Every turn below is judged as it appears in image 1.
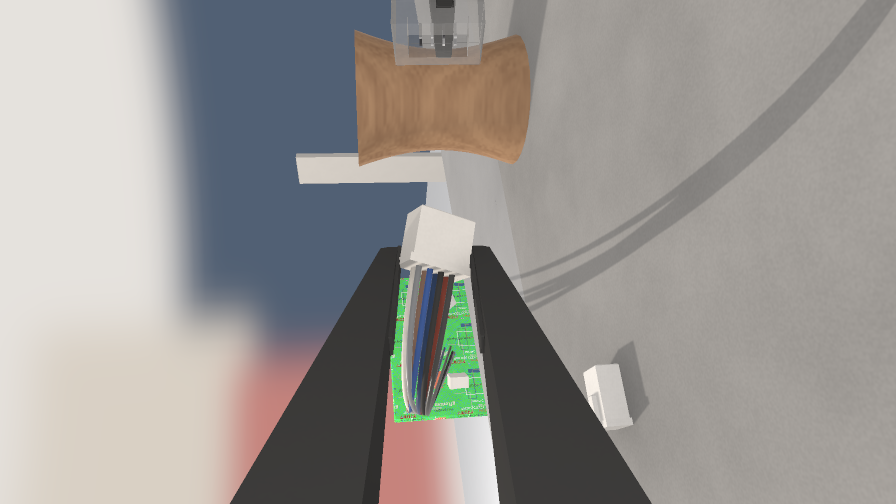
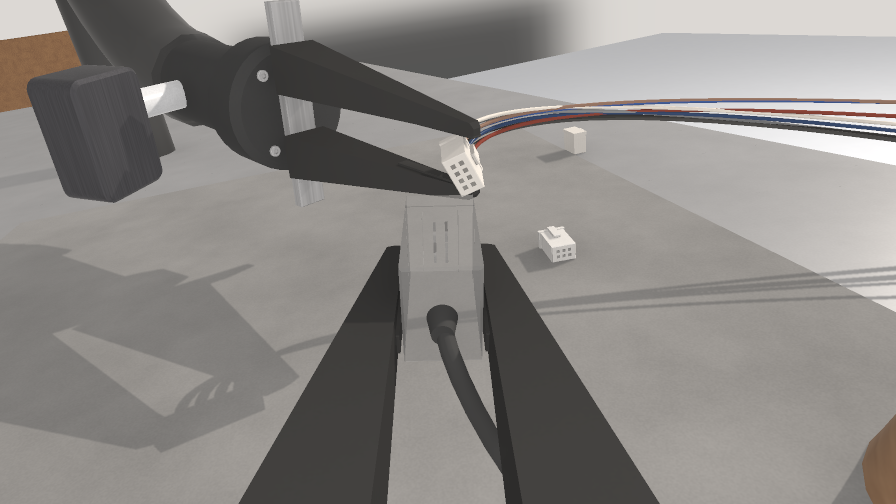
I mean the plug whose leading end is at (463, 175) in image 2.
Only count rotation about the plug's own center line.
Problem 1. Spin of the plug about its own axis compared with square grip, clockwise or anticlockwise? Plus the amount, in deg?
Clockwise, 27 deg
